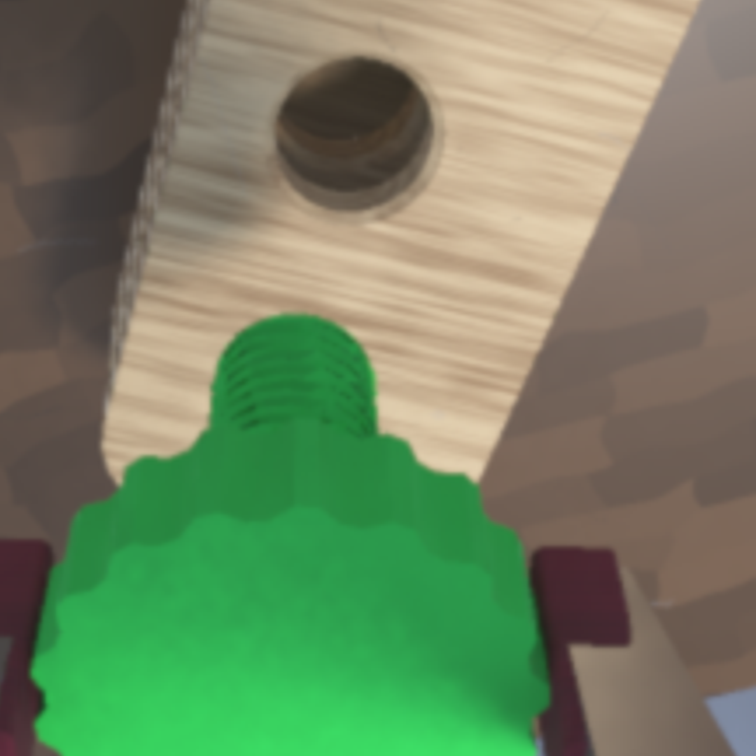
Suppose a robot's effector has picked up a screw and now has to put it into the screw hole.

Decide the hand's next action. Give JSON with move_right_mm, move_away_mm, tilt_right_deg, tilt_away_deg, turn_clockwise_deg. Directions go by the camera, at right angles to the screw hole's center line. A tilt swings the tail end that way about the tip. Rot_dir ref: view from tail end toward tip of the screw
{"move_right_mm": 10.9, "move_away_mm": -12.6, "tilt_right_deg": 3, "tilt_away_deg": 0, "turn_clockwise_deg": 0}
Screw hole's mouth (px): (354, 141)
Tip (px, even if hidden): (293, 381)
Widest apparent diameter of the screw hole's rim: 163 px
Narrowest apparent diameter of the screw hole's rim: 152 px
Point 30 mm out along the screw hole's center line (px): (371, 250)
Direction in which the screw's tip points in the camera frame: [0.04, -0.68, 0.73]
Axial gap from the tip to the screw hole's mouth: 35.9 mm
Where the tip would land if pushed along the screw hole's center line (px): (283, 240)
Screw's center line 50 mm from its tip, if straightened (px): (313, 661)
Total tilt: 2.7 deg
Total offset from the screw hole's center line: 16.7 mm
